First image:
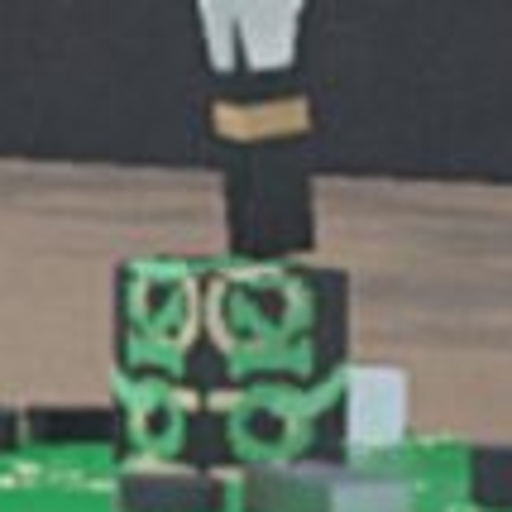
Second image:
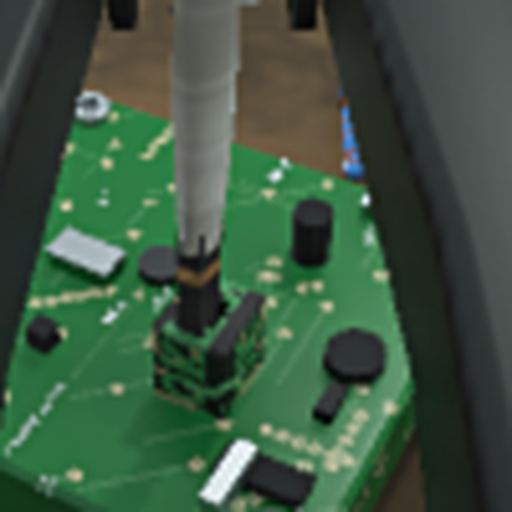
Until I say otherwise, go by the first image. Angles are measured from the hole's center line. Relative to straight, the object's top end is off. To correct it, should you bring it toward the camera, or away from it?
away
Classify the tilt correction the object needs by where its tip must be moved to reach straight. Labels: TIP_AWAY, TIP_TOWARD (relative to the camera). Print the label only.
TIP_TOWARD
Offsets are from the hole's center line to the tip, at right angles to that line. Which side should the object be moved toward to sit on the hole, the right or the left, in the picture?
left
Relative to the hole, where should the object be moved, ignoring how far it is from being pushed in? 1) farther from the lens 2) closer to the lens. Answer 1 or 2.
2
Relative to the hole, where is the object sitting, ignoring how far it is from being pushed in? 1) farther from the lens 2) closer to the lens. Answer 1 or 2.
1
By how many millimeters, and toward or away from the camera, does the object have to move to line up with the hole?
1.6 mm toward the camera.
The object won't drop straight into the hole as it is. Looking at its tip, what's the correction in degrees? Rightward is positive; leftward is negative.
-5°
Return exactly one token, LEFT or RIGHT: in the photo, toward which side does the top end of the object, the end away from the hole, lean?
LEFT
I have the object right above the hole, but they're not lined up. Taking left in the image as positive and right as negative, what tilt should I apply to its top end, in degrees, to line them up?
-5°
